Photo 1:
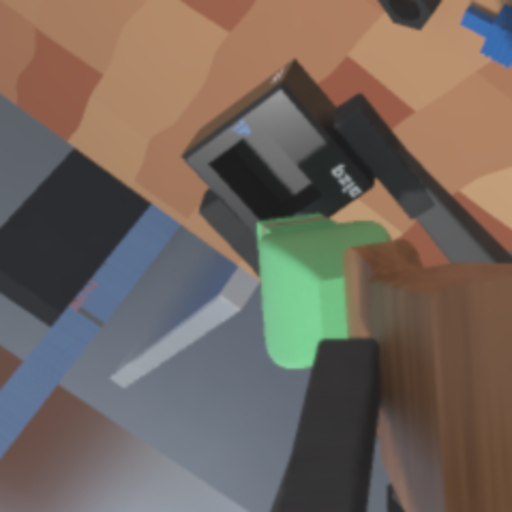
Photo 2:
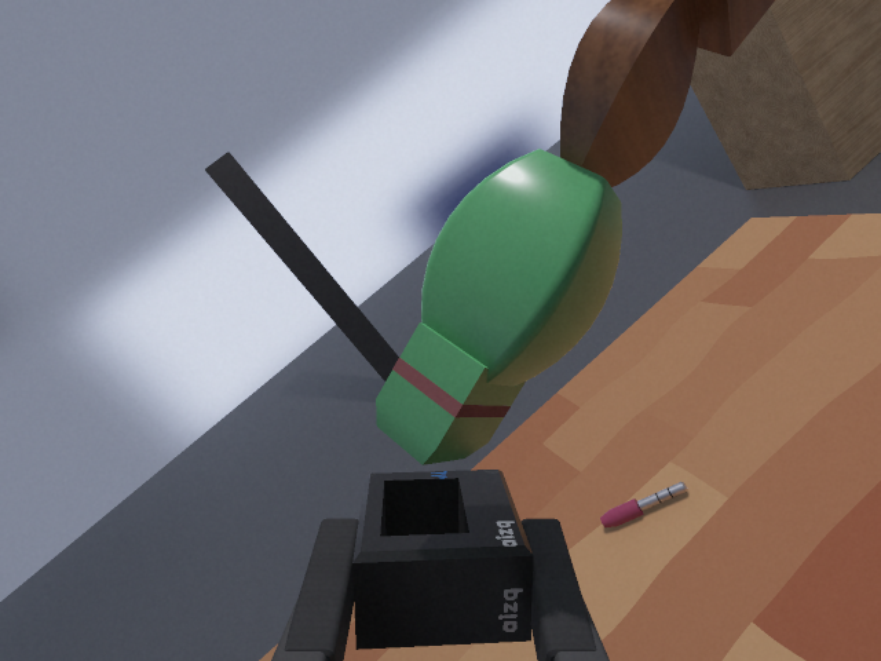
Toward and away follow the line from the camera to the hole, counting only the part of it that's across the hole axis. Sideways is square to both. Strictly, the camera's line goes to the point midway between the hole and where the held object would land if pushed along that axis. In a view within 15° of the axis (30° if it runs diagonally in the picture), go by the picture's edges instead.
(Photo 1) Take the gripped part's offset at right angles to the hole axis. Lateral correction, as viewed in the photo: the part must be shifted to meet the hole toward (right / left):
Left
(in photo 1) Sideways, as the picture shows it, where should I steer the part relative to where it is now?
Further left
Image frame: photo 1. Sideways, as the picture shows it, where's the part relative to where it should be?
Too far right
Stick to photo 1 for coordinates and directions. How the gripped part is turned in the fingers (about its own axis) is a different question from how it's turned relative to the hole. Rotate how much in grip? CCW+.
-3.2°
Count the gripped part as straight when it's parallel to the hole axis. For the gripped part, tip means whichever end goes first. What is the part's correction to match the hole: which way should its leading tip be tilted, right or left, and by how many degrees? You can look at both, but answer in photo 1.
Right, 14.6 degrees
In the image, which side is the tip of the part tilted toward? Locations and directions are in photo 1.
Left
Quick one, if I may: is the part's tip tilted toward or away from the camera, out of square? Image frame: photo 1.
Away
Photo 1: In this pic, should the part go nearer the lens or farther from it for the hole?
Nearer
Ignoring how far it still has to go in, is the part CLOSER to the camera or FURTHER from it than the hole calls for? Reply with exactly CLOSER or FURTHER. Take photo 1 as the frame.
FURTHER
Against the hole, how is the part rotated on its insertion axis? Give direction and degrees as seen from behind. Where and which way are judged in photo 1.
Clockwise 36.7°
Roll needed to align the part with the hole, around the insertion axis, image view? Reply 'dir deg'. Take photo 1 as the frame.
ccw 36.7
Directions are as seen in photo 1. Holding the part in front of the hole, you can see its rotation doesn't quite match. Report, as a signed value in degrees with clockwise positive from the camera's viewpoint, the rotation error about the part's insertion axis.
+36.7 degrees
